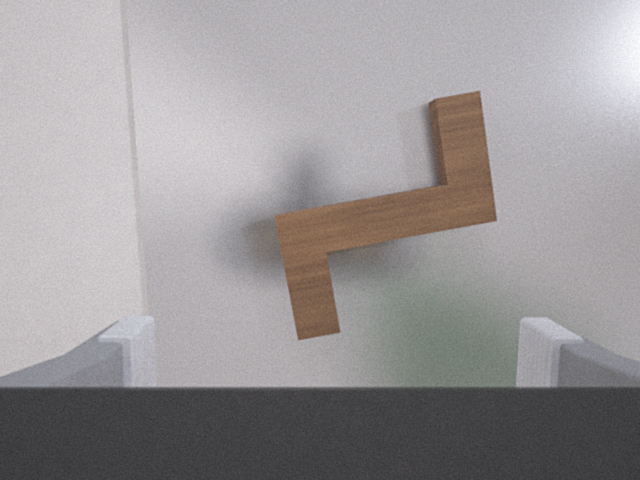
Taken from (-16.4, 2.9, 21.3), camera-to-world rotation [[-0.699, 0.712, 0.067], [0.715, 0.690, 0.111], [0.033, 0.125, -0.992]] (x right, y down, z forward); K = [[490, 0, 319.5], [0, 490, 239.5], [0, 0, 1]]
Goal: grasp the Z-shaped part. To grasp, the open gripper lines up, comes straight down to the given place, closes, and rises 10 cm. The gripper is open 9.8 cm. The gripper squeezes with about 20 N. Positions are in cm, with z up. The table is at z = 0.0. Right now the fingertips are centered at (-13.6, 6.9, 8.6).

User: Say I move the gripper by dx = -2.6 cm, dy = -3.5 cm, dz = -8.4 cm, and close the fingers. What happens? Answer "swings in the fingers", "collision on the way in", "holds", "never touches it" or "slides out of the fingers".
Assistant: collision on the way in

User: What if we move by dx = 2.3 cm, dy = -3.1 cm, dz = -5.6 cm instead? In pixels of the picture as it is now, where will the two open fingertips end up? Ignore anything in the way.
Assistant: (97, 290) and (356, 291)

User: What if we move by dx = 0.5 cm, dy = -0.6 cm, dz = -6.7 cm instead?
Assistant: (186, 295) and (428, 297)
